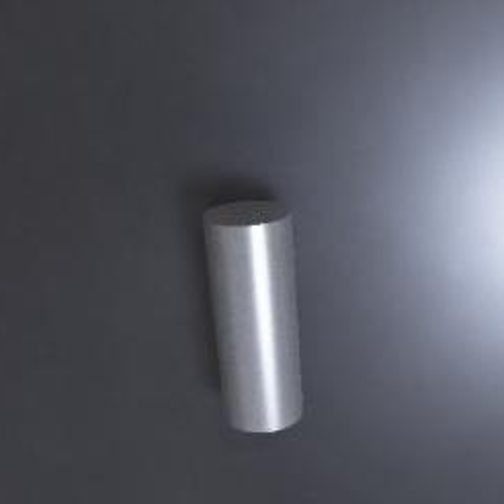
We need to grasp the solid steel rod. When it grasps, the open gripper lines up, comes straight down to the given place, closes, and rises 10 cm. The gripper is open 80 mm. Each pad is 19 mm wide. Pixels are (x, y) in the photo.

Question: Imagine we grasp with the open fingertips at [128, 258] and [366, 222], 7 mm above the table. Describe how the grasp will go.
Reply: It's held firmly, and lifts cleanly.
